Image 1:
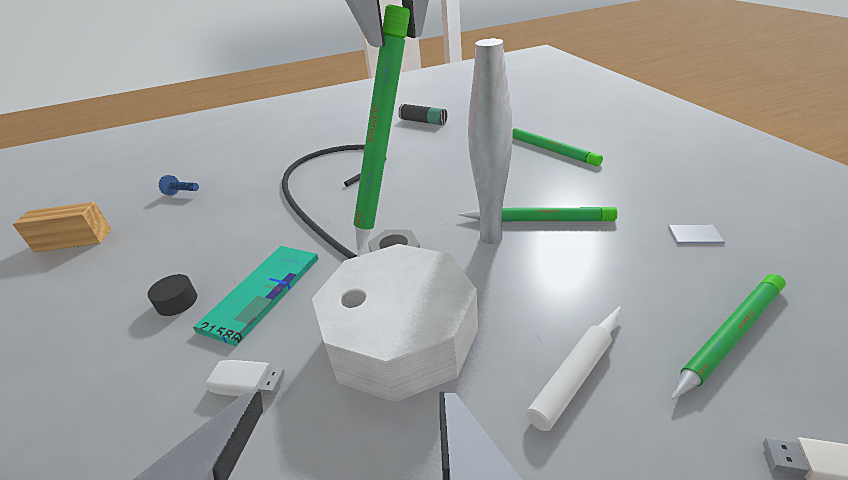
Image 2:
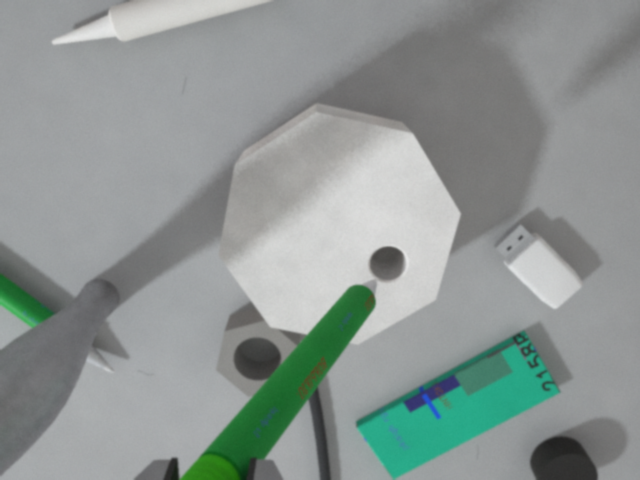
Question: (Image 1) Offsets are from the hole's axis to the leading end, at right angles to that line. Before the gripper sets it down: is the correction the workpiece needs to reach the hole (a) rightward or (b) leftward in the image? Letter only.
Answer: b
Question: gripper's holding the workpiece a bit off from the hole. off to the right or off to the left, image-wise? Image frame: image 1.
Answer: to the right
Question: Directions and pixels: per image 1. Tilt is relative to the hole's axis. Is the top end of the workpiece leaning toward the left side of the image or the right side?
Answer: Right side
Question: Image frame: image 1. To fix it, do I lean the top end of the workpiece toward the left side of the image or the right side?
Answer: Left side
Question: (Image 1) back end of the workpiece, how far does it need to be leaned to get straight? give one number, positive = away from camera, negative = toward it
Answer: -8°
